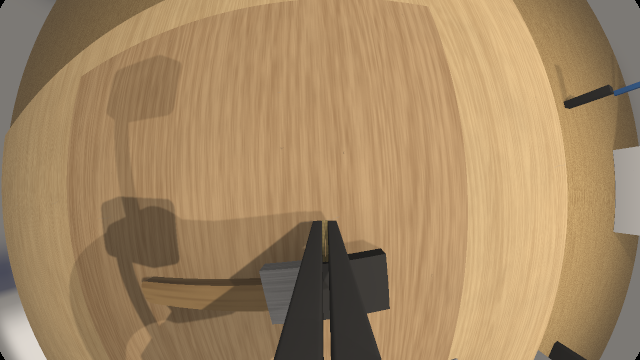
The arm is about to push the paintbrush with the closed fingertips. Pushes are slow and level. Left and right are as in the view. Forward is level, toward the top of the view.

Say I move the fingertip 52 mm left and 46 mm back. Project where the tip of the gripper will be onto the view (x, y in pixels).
[241, 292]

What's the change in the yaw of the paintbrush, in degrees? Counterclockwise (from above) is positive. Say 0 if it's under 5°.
0

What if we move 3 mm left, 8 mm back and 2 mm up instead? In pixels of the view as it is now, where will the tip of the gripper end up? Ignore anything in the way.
[319, 238]

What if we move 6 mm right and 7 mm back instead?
[336, 236]
